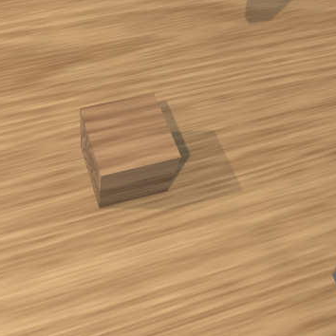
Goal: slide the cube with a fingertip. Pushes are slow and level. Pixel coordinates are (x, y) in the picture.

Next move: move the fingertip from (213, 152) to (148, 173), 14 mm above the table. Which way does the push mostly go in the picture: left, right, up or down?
left

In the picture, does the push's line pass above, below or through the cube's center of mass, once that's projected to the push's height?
Below it

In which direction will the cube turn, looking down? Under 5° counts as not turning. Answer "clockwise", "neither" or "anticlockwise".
clockwise
